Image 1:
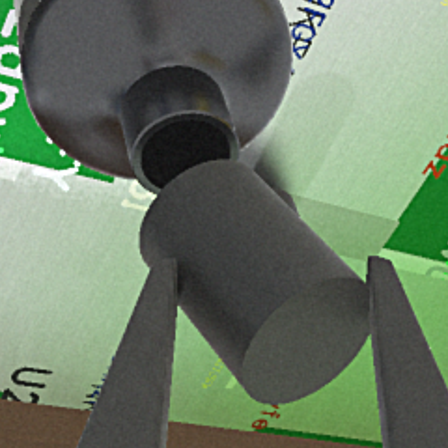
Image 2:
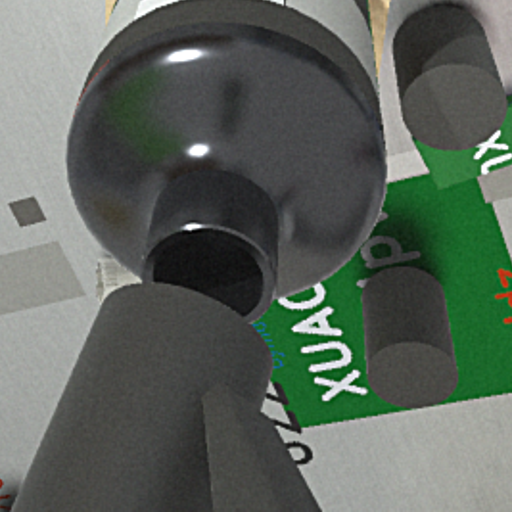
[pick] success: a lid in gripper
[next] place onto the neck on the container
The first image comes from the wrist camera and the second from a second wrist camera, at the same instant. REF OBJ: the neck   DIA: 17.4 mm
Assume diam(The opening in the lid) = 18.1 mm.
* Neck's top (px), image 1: [186, 157]
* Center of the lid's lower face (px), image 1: [201, 219]
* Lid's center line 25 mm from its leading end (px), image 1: [293, 322]
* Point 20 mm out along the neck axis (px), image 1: [209, 241]
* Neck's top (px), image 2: [207, 281]
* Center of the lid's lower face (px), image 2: [184, 339]
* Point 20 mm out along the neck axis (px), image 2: [193, 394]
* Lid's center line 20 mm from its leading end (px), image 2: [128, 494]
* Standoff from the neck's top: 12.7 mm
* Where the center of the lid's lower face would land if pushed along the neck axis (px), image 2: [194, 272]
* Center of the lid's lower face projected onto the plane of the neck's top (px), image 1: [187, 167]
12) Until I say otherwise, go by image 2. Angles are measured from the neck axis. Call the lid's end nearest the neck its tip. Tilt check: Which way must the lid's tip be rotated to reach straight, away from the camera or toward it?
The tip must be rotated 15.9° away from the camera.
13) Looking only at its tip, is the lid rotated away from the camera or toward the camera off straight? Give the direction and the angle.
Toward the camera, 15.9°
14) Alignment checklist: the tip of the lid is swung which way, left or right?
right
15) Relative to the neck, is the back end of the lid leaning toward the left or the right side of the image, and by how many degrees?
Toward the left side, 10.3 degrees
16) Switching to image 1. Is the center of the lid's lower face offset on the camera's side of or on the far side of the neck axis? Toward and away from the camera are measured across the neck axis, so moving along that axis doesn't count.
Far side
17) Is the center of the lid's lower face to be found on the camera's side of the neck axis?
No
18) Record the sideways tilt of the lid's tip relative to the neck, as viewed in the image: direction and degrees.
Left, 18.7°
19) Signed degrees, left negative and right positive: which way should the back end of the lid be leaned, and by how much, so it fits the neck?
-18.7°
